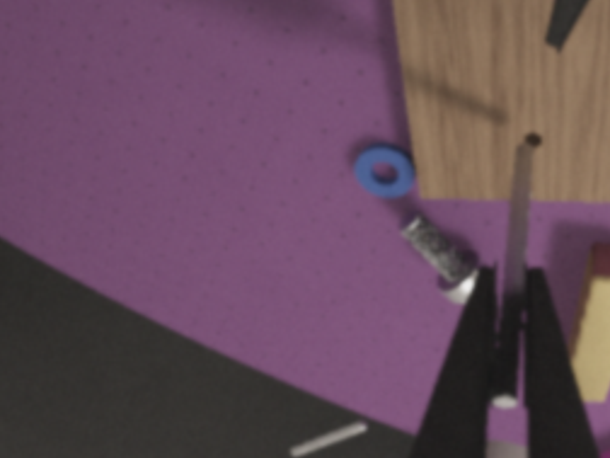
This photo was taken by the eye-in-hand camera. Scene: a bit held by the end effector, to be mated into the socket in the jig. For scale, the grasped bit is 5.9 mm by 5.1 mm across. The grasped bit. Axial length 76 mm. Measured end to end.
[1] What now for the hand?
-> Swing the bit's rear end 6 degrees to the near side, pivoting on its tip. Shift the bit 2.3 mm right and 2.5 mm to the far side. Then slide it straight in.
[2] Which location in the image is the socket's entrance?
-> (533, 140)
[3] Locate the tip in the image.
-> (524, 149)
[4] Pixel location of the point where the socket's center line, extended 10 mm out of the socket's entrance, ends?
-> (532, 160)
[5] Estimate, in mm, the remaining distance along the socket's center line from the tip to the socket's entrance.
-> 8.6 mm
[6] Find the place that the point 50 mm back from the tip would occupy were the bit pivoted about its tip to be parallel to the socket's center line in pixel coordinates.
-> (515, 281)
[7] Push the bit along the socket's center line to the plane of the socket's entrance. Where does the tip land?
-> (525, 132)
